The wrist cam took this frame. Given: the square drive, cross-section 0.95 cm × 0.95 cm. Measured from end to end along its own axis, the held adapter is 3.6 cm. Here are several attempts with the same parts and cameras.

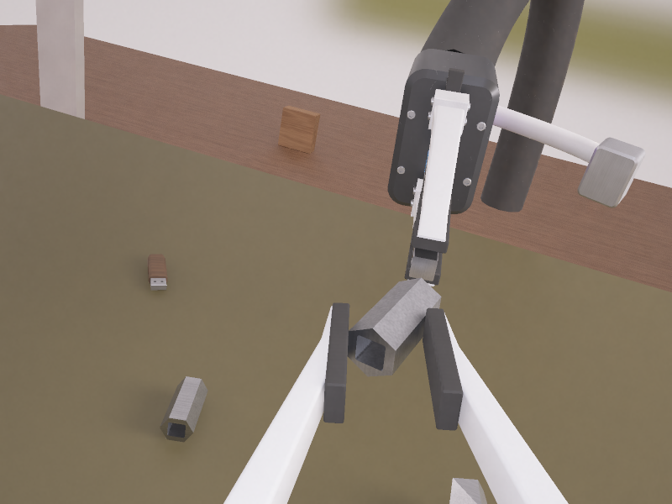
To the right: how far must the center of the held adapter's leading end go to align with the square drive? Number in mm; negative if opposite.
+0.3
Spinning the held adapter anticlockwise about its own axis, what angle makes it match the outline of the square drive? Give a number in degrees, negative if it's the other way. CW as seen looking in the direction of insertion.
-4
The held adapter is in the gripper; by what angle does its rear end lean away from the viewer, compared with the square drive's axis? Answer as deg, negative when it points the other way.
-3
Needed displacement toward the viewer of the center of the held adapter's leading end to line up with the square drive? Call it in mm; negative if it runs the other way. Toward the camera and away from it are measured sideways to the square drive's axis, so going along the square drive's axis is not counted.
+2.8
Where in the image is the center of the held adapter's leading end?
(418, 299)
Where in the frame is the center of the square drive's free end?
(423, 268)
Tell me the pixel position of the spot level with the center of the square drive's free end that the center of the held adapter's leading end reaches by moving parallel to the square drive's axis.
(421, 274)

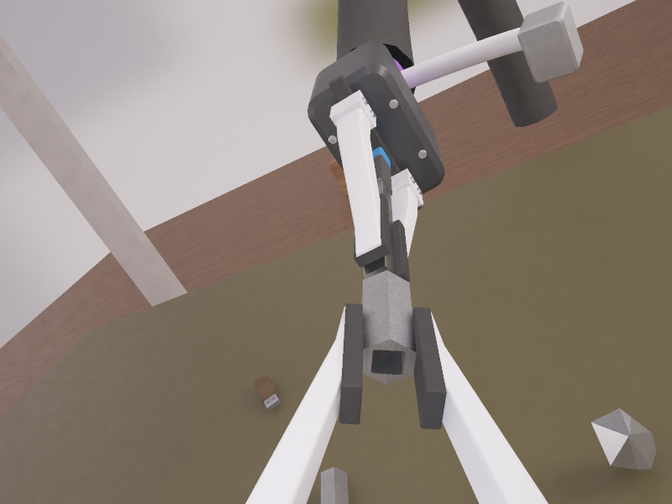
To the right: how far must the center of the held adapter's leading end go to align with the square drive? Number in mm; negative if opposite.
-1.4
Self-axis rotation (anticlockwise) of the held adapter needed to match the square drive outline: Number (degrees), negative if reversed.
+34
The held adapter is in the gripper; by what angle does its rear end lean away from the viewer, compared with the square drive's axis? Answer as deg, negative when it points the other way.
0
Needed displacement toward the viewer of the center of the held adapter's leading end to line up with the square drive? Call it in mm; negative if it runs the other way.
-0.9
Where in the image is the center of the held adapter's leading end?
(385, 291)
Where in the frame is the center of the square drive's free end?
(380, 279)
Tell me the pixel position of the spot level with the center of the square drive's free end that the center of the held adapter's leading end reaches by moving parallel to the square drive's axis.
(384, 277)

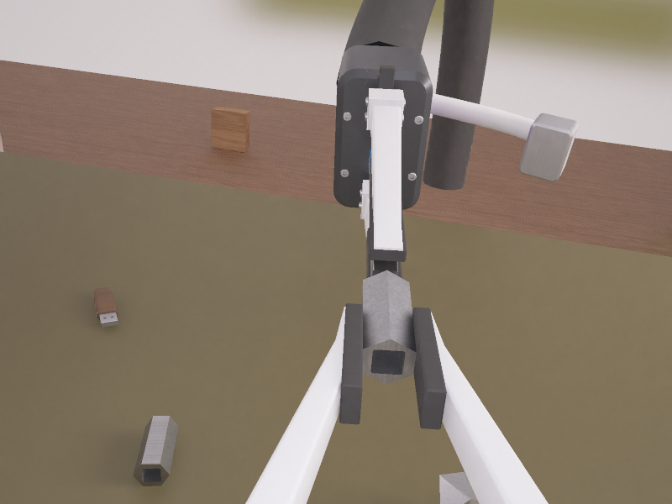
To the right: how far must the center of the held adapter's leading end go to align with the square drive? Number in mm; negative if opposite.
0.0
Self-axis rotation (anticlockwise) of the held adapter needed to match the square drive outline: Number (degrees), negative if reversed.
0
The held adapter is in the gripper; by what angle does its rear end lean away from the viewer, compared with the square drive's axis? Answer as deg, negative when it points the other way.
0
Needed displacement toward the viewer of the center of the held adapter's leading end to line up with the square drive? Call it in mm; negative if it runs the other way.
0.0
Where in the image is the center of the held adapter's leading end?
(385, 291)
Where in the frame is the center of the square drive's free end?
(384, 281)
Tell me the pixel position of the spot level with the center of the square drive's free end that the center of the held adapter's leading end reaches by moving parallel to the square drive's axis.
(384, 281)

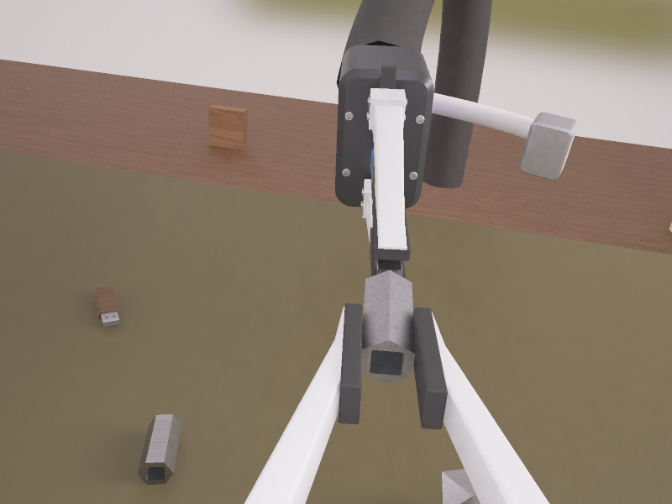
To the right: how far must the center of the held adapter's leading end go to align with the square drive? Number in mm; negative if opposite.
+0.7
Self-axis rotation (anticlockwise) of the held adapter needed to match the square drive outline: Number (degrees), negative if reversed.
0
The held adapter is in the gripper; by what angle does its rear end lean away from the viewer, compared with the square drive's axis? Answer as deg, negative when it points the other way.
0
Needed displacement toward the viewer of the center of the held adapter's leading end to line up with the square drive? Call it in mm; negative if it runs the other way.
-1.2
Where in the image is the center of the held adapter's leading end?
(387, 290)
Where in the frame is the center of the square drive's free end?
(388, 280)
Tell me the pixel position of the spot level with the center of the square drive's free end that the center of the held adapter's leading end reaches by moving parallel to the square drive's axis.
(386, 277)
